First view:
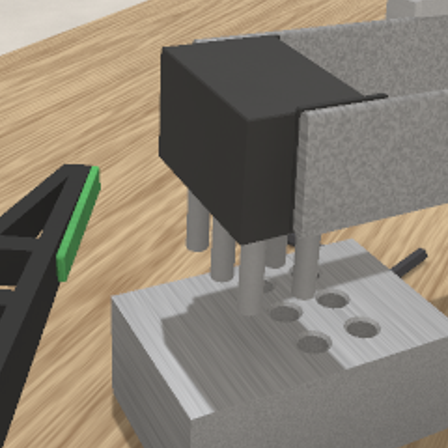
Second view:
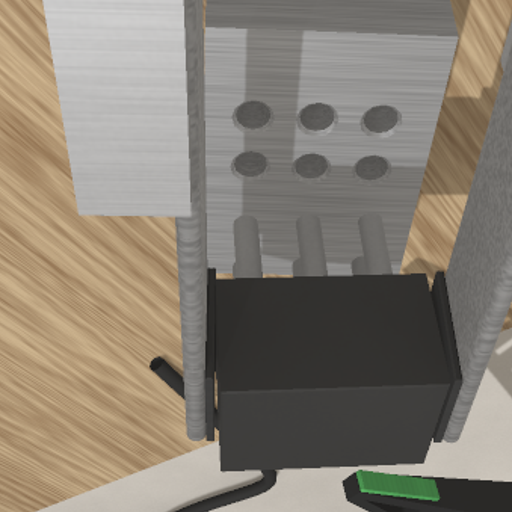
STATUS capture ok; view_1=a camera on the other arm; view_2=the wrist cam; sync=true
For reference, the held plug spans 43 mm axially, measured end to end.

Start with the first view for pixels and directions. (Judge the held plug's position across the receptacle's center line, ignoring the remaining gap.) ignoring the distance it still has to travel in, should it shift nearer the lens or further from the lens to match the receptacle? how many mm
further from the lens, 7 mm

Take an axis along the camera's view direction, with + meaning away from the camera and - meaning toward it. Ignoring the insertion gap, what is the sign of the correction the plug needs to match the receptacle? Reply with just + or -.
+

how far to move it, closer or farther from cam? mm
farther, 7 mm

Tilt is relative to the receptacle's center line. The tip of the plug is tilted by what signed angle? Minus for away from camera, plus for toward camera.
-3°

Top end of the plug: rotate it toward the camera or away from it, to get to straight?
Away

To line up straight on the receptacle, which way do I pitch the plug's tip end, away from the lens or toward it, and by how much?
Toward the lens, 3°

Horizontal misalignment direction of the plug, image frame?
left
